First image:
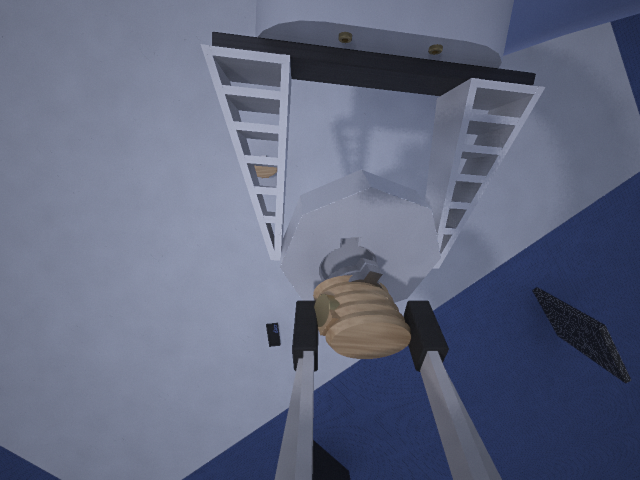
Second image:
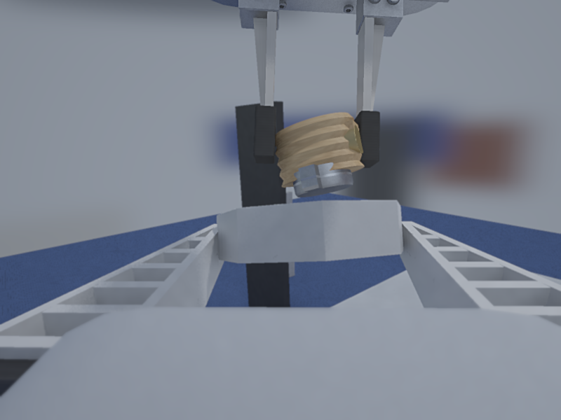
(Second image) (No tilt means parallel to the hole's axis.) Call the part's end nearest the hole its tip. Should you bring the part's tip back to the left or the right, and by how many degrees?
The left, 8°

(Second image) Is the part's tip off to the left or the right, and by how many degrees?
The right, 8°

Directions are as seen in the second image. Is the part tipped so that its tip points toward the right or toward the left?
Its tip points toward the right.

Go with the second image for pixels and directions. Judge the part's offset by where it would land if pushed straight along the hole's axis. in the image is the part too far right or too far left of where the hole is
too far right

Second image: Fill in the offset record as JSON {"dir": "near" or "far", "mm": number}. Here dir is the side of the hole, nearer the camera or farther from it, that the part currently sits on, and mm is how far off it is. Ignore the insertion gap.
{"dir": "far", "mm": 2.6}

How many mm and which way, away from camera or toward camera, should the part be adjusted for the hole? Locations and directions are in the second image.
2.6 mm toward the camera.
